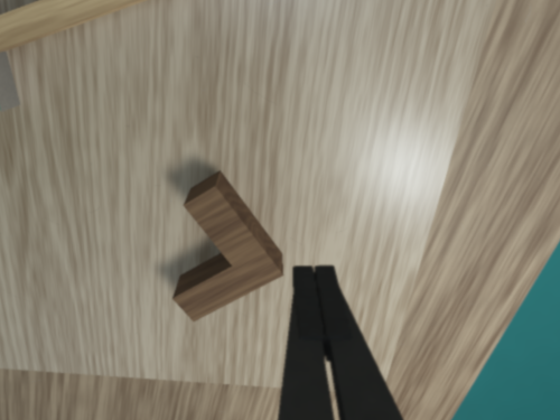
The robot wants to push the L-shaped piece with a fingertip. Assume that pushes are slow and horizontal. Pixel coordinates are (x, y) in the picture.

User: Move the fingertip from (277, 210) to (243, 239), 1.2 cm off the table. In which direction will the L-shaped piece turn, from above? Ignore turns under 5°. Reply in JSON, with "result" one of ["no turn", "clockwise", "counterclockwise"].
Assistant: {"result": "no turn"}
